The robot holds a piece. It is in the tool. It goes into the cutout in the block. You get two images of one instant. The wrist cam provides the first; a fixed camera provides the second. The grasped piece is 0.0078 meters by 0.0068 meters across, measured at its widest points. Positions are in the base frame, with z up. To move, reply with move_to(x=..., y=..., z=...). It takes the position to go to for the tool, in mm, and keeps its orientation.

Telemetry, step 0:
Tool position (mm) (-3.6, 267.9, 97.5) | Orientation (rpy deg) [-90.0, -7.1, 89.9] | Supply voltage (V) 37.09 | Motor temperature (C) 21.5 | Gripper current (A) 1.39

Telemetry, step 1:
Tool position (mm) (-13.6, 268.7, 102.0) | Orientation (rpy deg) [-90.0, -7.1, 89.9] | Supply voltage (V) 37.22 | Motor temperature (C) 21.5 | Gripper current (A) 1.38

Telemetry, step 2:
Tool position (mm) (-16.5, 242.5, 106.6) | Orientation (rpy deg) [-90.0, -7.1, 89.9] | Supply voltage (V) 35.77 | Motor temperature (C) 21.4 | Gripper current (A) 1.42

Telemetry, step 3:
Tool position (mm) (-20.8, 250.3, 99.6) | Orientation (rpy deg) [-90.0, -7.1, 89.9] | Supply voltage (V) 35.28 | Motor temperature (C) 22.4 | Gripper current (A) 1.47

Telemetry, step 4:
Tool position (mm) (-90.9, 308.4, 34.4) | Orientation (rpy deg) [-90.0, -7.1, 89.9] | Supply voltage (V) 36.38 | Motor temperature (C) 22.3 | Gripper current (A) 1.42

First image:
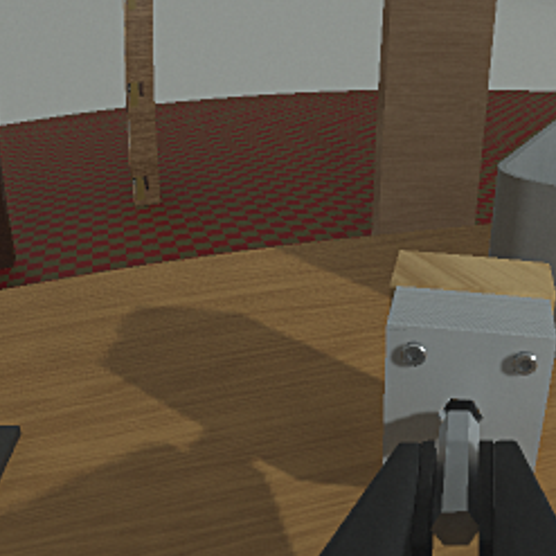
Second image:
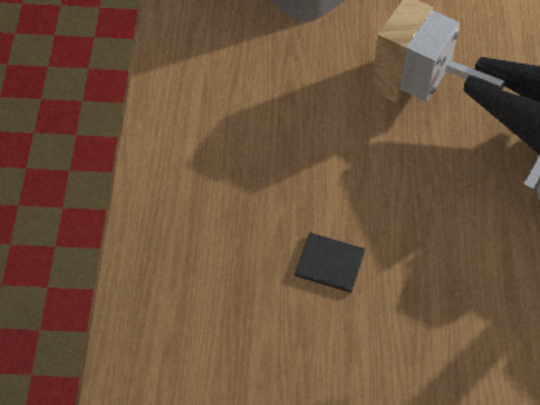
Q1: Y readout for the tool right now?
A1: 308.4
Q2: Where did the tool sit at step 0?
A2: (-3.6, 267.9, 97.5)
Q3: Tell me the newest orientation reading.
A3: [-90.0, -7.1, 89.9]
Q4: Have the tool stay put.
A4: move_to(x=-90.9, y=308.4, z=34.4)
